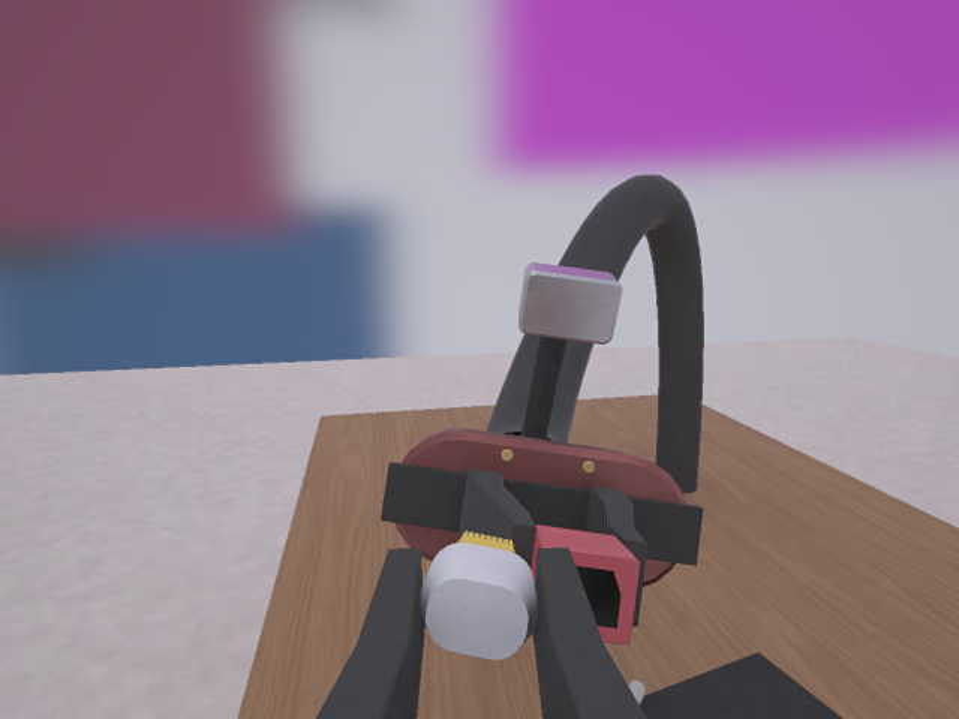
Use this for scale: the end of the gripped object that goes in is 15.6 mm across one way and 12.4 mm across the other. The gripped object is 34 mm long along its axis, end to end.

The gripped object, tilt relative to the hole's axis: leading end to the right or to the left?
Right
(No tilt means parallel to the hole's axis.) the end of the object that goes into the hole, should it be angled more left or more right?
left
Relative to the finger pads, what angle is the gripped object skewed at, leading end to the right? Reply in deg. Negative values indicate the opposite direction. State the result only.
3.0
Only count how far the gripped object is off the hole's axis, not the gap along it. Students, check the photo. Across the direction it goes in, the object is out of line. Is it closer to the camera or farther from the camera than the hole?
Closer
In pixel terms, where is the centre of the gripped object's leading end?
x=483, y=562
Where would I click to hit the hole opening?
x=586, y=595
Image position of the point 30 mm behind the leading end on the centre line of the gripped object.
x=477, y=610
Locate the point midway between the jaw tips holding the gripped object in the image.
x=479, y=592
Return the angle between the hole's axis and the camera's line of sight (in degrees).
21.0 deg
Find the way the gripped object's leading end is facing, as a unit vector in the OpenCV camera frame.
[0.04, 0.07, 1.00]
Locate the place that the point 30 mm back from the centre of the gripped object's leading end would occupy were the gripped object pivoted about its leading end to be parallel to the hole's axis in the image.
x=484, y=610
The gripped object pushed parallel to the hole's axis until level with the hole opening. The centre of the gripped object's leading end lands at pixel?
x=483, y=558
